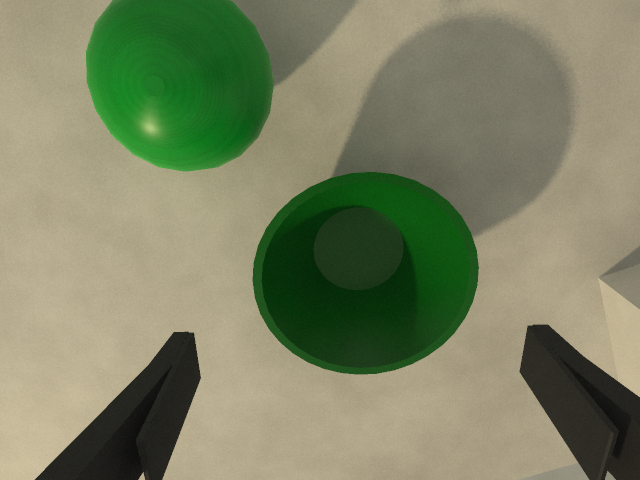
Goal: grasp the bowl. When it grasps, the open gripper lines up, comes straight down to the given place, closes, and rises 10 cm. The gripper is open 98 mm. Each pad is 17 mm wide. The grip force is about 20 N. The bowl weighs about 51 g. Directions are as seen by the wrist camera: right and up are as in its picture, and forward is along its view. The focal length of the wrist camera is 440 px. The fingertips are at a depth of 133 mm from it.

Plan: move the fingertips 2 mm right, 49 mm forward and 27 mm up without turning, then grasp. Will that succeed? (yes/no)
yes

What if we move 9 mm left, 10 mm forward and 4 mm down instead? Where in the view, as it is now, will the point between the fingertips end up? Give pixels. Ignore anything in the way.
(330, 355)

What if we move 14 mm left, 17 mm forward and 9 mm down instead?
(314, 365)
